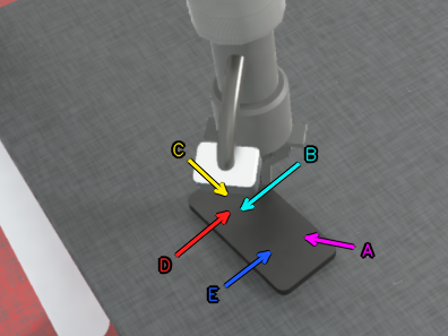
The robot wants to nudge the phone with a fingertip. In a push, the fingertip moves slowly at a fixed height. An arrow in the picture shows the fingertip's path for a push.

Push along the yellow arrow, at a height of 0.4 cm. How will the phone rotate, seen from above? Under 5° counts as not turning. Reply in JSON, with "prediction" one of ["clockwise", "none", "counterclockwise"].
{"prediction": "none"}
